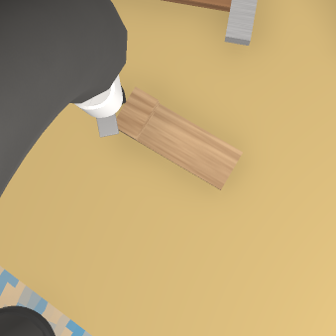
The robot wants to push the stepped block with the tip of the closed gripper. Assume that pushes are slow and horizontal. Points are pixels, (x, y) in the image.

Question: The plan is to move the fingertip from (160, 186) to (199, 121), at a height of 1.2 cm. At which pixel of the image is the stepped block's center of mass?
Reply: (167, 133)

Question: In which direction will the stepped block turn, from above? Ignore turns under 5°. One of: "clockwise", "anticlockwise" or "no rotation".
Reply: anticlockwise
